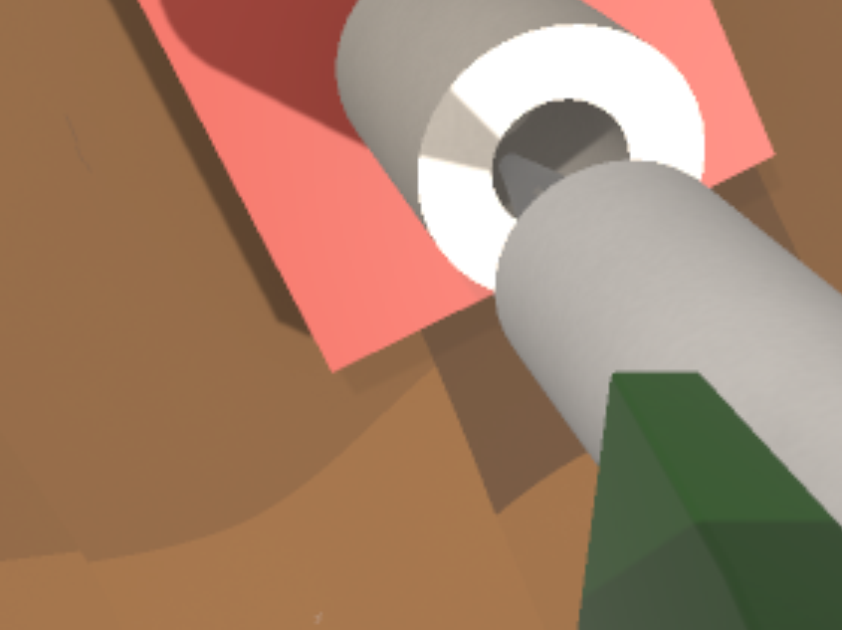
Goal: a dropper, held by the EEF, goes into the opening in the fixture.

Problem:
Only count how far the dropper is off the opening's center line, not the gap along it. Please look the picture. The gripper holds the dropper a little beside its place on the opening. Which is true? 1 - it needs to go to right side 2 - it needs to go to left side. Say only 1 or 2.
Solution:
1
